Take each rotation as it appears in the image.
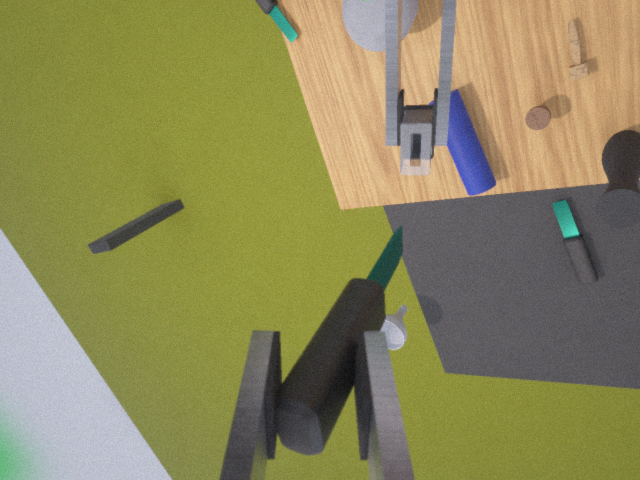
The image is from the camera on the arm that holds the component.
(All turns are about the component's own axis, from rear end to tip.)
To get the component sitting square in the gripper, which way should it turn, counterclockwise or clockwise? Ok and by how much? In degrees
8 degrees clockwise
